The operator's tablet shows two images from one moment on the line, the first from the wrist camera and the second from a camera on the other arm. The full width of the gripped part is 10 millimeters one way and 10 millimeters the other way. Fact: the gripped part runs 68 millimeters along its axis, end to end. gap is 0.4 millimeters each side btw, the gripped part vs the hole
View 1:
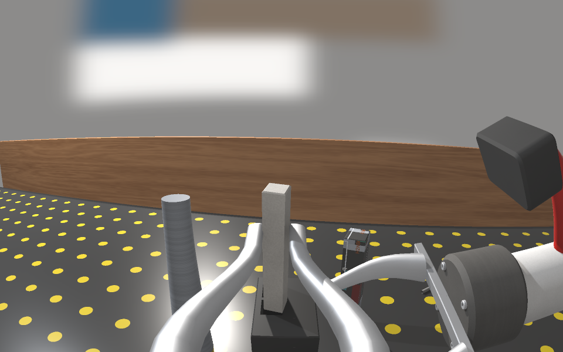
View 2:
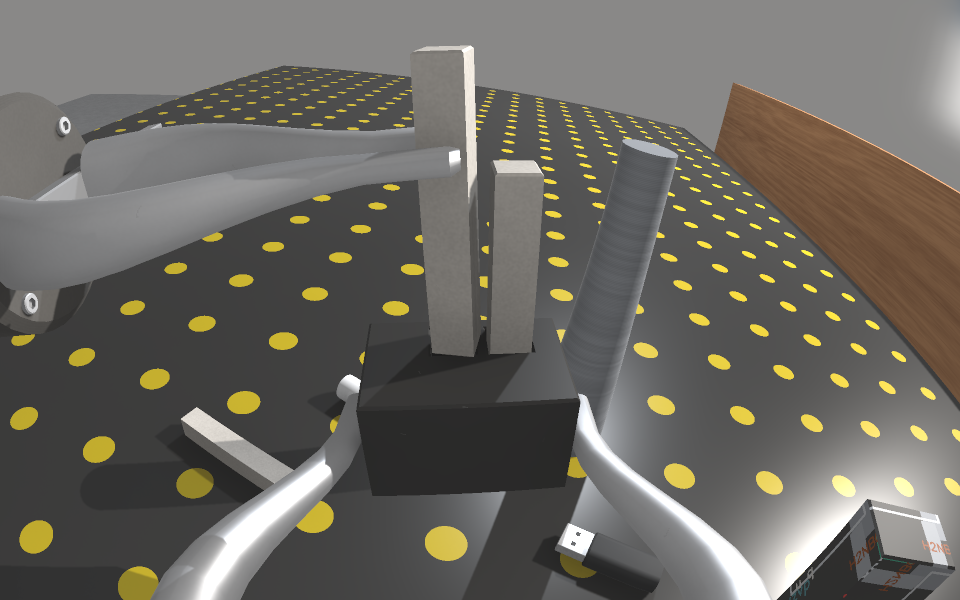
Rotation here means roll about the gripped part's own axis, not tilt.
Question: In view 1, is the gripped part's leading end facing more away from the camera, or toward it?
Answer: Away

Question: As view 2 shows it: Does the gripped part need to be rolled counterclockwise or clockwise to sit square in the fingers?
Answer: Counterclockwise

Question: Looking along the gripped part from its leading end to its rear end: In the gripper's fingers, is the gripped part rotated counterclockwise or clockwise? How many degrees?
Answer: 14° counterclockwise

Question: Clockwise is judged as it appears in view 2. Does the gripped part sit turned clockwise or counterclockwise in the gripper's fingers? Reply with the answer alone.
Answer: Clockwise

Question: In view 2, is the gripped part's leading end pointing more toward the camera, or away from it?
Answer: Away
